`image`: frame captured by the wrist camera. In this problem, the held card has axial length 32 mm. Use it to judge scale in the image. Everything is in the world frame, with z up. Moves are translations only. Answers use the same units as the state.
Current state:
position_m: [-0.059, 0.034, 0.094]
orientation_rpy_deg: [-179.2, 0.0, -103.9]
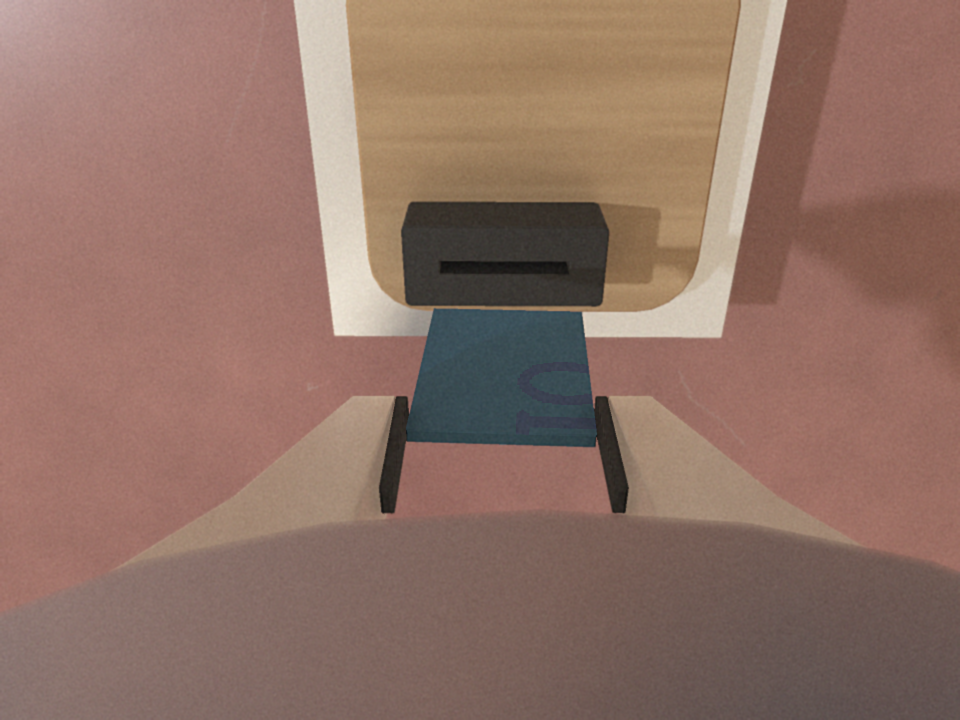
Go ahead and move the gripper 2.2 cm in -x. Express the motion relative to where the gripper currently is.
[-0.022, 0.000, 0.000]
